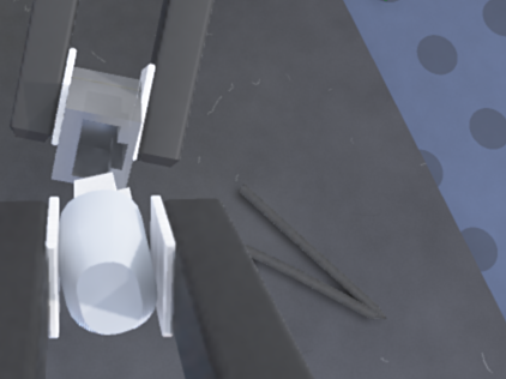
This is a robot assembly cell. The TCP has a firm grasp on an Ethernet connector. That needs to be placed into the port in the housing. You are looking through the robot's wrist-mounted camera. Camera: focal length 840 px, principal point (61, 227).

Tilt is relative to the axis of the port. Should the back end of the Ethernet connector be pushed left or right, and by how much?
Left, 3°
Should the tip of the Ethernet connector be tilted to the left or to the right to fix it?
The tip should be tilted to the right.
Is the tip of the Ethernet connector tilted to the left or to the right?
The tip is tilted to the left.
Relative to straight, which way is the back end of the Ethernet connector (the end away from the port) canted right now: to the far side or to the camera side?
Camera side
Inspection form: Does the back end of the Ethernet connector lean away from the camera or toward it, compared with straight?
The back end leans 10° toward the camera.
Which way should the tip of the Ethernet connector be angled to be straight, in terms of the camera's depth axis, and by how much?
Toward the camera, 10°
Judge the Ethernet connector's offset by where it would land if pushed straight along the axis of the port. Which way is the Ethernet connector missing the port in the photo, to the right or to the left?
It's missing it to the right.
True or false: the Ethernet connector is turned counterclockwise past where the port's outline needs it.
True
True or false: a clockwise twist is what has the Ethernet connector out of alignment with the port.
False
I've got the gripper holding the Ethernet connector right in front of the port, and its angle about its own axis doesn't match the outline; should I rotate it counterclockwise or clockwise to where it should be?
Rotate it 24° clockwise.
